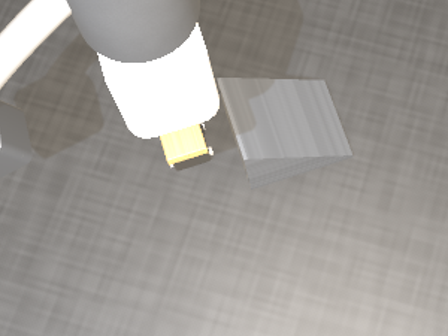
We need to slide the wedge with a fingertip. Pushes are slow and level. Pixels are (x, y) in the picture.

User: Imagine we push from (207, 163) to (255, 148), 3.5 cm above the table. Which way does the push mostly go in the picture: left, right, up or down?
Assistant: right

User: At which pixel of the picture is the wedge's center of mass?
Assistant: (272, 128)

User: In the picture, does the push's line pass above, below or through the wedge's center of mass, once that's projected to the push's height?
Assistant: Below it

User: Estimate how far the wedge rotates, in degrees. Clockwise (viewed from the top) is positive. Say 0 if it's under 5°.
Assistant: -13
